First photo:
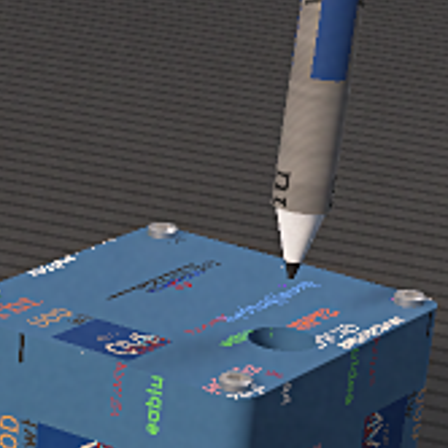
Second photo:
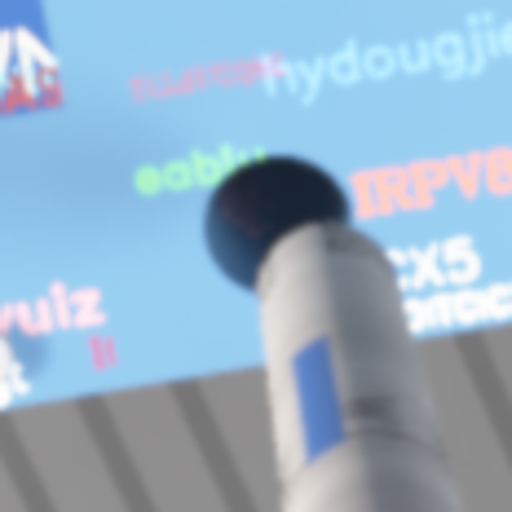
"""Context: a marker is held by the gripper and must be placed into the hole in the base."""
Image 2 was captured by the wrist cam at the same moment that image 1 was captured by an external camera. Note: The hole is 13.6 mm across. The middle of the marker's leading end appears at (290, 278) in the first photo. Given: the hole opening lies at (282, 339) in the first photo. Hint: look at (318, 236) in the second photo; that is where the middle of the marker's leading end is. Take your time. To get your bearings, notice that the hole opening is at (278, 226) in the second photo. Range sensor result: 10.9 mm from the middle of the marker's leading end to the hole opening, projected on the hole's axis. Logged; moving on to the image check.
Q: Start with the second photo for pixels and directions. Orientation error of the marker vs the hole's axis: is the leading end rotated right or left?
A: Left
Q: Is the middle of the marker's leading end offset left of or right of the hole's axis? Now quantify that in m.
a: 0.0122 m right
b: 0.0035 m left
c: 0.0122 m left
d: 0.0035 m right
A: d
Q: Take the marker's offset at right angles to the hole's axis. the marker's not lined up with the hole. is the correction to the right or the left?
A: to the left
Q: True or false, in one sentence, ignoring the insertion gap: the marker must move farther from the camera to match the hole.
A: True, it must move farther from the camera.
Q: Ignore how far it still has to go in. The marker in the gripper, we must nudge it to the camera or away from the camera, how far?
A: Away from the camera, 2.5 mm.
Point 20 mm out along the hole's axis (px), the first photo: (294, 239)
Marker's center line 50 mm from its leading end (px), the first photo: (330, 18)
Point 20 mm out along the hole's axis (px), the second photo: (278, 299)
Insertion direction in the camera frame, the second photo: [0.00, -0.24, 0.97]
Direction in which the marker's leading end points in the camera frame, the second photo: [-0.05, -0.24, 0.97]
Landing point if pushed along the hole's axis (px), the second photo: (317, 199)
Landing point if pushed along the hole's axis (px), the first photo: (284, 331)
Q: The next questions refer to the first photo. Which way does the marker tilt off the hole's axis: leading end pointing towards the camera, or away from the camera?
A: Towards
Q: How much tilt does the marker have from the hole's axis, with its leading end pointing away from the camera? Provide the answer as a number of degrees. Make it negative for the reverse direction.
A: -2
